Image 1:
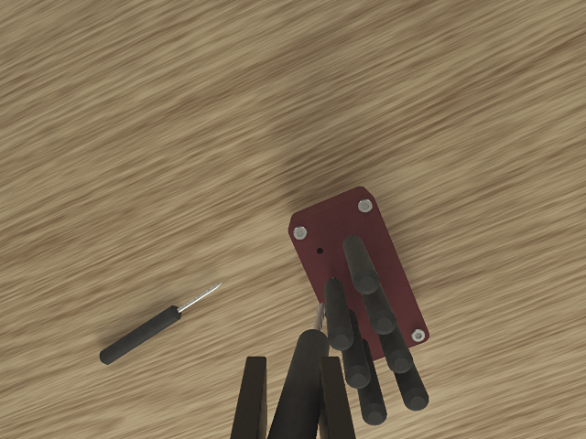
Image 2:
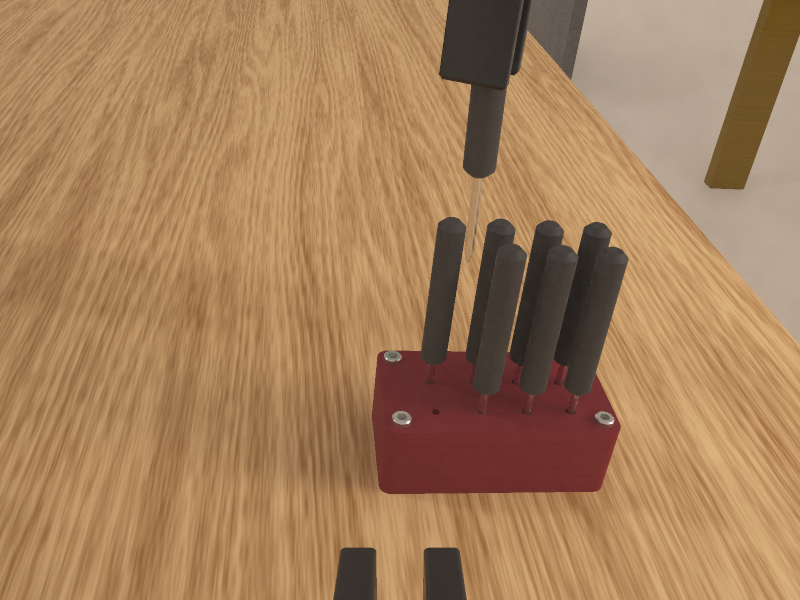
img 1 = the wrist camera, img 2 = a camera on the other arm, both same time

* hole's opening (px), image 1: (320, 251)
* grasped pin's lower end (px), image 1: (323, 302)
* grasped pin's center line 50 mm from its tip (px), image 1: (305, 377)
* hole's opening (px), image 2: (435, 411)
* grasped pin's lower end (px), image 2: (467, 263)
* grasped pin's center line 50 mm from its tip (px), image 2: (486, 107)
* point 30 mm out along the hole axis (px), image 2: (446, 340)
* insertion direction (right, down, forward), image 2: [-0.09, 0.83, 0.55]
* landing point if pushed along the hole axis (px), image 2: (443, 413)
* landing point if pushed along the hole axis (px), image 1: (320, 256)
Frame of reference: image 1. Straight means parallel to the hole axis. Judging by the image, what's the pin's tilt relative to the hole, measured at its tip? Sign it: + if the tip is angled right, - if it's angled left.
6°
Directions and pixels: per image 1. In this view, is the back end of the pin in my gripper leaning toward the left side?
Yes
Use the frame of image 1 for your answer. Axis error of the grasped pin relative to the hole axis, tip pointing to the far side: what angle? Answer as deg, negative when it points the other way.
1
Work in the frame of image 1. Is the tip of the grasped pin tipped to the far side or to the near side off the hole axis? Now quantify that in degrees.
far side, 1°
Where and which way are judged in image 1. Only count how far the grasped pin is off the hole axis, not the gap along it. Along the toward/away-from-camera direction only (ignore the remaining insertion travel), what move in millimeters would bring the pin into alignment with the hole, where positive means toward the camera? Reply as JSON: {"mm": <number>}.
{"mm": 2.7}
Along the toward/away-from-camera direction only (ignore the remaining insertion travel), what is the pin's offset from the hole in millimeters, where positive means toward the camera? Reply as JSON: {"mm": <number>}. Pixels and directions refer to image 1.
{"mm": -2.7}
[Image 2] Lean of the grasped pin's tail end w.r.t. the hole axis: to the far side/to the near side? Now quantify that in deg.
near side, 6°
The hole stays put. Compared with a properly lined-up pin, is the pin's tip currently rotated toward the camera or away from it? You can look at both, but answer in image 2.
The tip is rotated 6° away from the camera.
